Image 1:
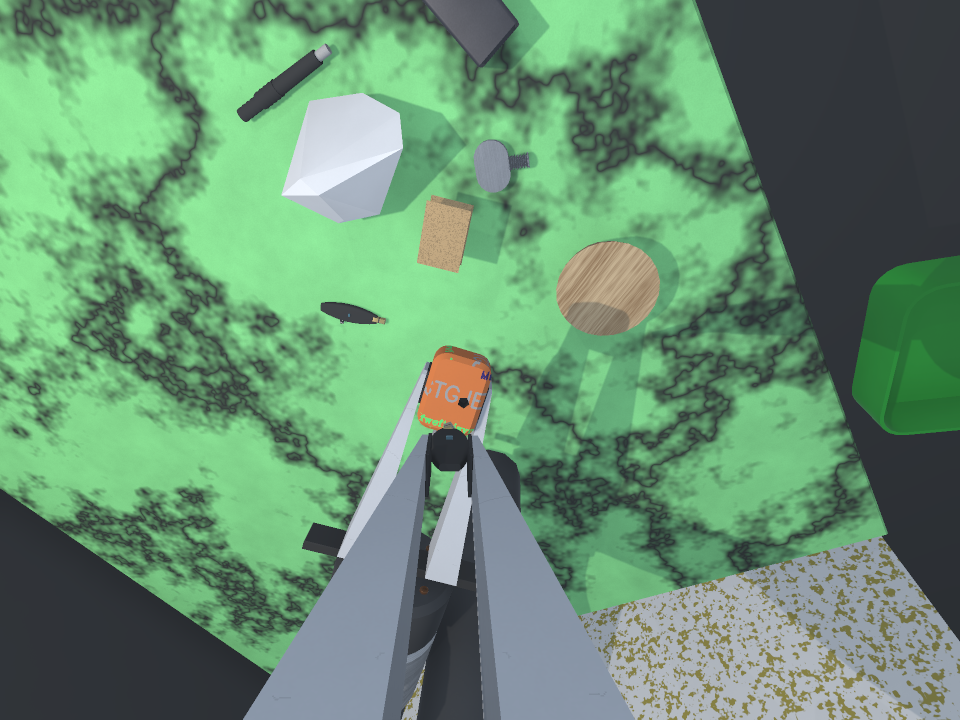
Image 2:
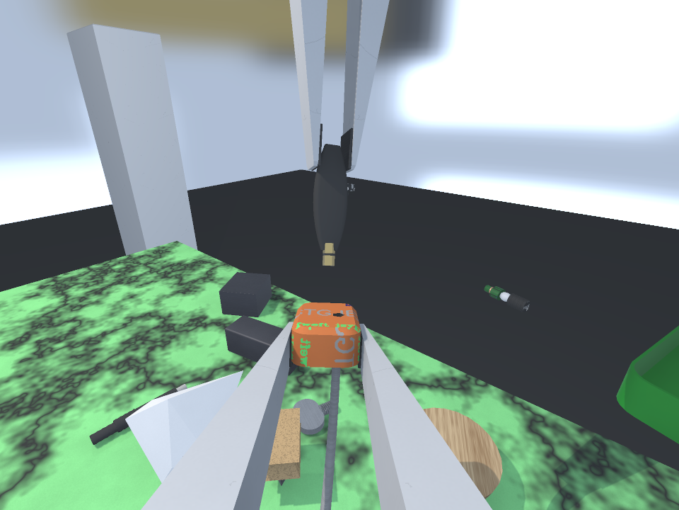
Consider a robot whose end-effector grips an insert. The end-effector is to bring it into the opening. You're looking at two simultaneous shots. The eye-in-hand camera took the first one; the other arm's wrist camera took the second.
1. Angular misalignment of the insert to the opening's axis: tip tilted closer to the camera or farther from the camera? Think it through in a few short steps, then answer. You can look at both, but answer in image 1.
If it were straight, the insert would be seen about 25° from end-on
It's seen about 14° from end-on
Its tail end leans 25 - 14 = 11° closer to the camera, so its tip points farther from the camera
=> farther
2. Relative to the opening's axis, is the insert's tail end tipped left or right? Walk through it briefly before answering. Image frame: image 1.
Tip at (448, 427)
50 mm back along its center line: (449, 465)
If it were straight, that would be at (441, 491)
The difference has a component of 6.4 px right
At about 3.04 px/mm, that's 6.4 / 3.04 = 2.1 mm
Its tail end leans asin(2.1 / 50) = 2° that way, so its tip points left
=> right
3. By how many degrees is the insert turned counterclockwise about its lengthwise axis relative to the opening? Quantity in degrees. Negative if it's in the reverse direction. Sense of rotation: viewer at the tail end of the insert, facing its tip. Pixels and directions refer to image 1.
15
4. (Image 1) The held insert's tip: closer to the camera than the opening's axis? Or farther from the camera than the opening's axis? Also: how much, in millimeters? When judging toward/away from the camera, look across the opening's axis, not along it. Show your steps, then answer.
Image 1: tip at (448, 427), opening at (463, 402)
Image 2: tip at (328, 265), opening at (338, 314)
Let g be the gap along the axis, d the offset away from image 1's camera, and s the offset to the right in image 1
s ≈ -5.9 mm
In image 1 it looks 10.8 mm out along the axis: 0.37 g + 0.93 d + 0.03 s = 10.8
In image 2 it looks 20.7 mm out along the axis: 0.95 g - 0.3 d + 0.08 s = 20.7
Solving: g = 23.1 mm, d = 2.6 mm
=> farther, 2.6 mm
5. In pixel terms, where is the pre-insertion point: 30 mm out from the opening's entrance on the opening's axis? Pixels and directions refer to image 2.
(340, 249)
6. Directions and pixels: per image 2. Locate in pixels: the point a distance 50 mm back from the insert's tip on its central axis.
(332, 151)
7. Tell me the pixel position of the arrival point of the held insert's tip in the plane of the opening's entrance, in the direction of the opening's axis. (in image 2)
(326, 317)
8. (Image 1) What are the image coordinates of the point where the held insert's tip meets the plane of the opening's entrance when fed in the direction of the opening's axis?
(450, 406)
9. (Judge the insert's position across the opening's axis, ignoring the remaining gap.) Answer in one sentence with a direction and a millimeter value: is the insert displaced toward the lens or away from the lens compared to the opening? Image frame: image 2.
It is displaced 3.9 mm toward the lens.
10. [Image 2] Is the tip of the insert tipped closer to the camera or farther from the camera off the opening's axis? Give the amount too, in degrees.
closer, 11°
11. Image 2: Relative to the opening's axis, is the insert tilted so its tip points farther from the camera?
no
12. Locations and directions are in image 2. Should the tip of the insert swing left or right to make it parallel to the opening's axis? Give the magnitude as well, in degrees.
0°
